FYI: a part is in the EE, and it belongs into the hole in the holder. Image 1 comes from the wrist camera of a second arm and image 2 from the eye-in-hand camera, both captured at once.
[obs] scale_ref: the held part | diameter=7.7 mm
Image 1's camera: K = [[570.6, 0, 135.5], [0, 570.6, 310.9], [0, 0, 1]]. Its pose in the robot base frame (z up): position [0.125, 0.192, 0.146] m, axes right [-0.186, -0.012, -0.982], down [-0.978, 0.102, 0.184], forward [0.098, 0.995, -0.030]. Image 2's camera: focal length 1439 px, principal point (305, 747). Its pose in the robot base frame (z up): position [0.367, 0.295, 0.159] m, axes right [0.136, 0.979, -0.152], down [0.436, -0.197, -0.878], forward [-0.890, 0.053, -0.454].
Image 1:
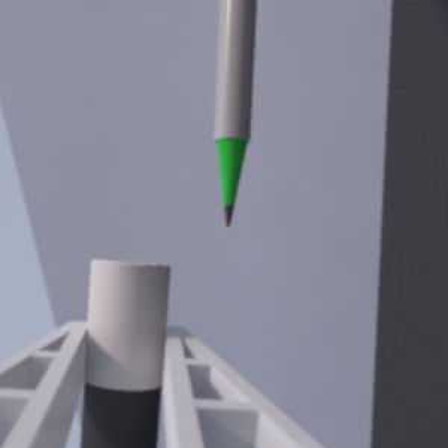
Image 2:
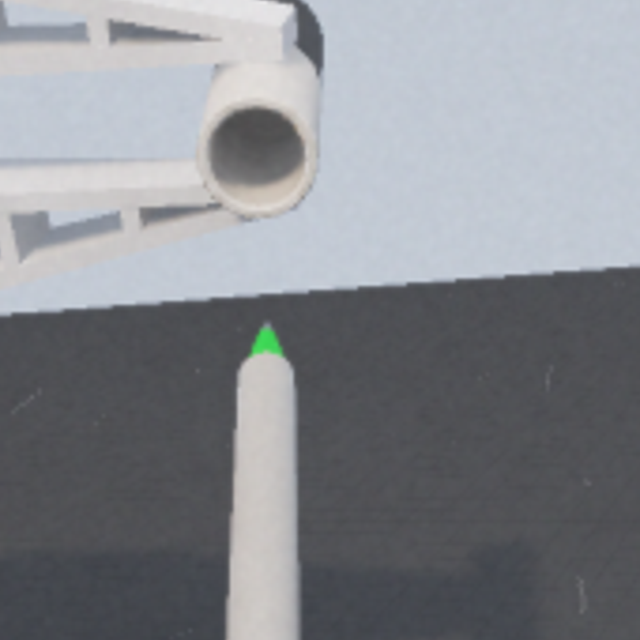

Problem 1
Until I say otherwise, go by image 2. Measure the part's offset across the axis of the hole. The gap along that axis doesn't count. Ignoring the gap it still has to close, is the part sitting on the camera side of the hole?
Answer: No

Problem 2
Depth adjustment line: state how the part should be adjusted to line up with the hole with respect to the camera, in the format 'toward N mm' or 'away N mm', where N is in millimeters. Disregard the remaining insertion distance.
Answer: toward 20 mm

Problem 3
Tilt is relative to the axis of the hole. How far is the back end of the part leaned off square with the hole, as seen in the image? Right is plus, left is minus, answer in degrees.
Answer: 2°

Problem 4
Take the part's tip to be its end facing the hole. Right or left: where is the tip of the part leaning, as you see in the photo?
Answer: left

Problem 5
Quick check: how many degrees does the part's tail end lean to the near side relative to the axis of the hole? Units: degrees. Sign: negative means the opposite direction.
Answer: +2

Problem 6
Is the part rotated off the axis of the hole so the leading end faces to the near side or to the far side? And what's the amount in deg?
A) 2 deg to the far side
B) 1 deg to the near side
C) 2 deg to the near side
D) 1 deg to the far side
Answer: A

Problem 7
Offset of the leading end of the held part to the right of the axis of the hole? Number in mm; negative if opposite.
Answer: +4

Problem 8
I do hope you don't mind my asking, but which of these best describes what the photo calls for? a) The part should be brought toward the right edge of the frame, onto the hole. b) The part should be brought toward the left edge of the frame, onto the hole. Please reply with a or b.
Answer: b
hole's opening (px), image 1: (131, 262)
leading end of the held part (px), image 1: (228, 226)
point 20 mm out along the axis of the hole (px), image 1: (137, 170)
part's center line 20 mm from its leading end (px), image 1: (232, 133)
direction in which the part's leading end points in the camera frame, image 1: [-0.04, 1.00, 0.05]
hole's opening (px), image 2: (257, 159)
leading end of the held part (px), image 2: (267, 323)
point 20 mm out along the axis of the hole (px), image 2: (250, 215)
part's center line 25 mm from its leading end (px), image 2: (266, 401)
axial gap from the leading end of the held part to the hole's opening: 9 mm
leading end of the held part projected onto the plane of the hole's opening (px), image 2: (269, 296)
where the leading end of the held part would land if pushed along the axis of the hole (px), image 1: (224, 268)
